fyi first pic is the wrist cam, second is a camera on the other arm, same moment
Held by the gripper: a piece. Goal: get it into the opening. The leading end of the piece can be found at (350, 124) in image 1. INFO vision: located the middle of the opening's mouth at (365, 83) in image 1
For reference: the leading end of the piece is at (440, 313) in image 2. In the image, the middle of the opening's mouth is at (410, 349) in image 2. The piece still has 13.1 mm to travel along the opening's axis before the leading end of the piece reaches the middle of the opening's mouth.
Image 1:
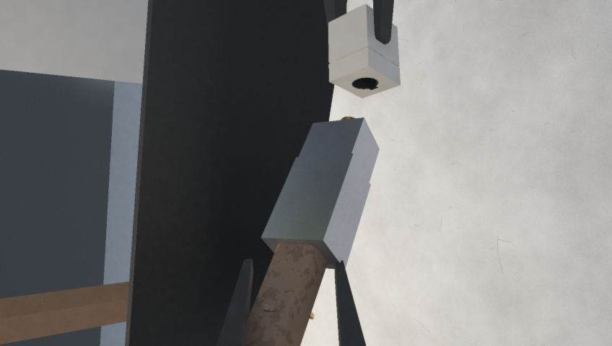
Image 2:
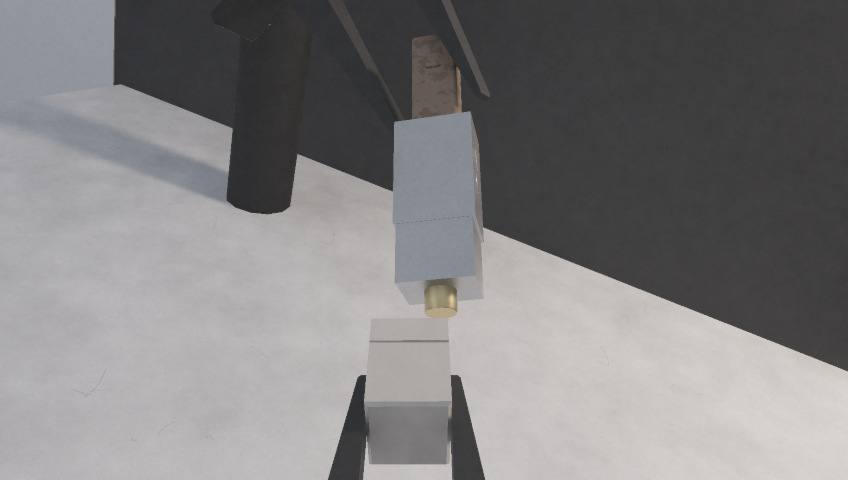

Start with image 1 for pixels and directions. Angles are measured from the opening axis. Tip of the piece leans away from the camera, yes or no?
Yes
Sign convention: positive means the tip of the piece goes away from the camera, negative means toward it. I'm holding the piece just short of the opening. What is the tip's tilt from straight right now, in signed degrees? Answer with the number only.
23
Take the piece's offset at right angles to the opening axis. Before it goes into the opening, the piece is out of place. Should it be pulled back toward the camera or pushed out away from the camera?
Pulled back
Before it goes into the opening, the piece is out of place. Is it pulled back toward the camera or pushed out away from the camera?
Pushed out
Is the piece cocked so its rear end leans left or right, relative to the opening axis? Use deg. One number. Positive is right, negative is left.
-16
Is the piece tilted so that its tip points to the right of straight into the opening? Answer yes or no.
yes
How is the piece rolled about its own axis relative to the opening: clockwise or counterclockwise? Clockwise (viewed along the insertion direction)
Clockwise
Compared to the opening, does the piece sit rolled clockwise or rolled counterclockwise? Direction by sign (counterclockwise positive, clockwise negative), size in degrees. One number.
-12
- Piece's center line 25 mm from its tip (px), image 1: (330, 178)
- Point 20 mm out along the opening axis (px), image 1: (367, 137)
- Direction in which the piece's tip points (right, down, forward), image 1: [0.31, -0.77, 0.56]
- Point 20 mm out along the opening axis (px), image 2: (411, 292)
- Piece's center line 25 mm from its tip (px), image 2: (439, 223)
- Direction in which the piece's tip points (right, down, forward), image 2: [0.01, 0.90, -0.45]
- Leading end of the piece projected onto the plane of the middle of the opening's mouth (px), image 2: (442, 351)
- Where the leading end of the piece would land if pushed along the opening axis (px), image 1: (349, 90)
